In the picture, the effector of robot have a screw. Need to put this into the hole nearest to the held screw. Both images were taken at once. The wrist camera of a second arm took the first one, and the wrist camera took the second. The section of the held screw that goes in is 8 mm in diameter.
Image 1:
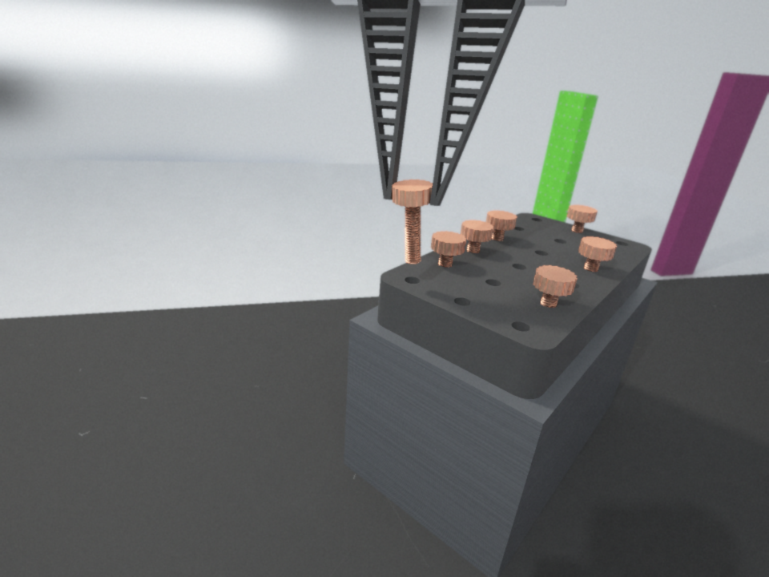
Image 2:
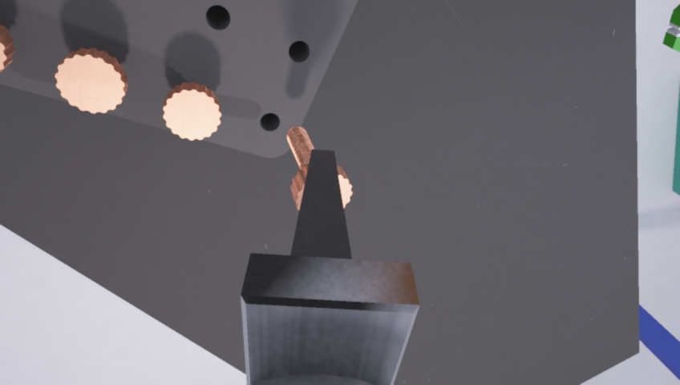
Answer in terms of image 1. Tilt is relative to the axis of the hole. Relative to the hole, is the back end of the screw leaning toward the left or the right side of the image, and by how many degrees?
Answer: Toward the left side, 6 degrees
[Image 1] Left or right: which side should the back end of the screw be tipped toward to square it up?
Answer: Right
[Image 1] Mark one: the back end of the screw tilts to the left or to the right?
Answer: left
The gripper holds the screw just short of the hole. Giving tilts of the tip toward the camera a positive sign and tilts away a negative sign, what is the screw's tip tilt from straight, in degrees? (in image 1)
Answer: -2°
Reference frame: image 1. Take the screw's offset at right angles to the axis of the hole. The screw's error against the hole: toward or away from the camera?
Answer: Toward
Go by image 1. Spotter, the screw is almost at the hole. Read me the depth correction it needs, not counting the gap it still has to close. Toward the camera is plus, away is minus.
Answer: -8 mm
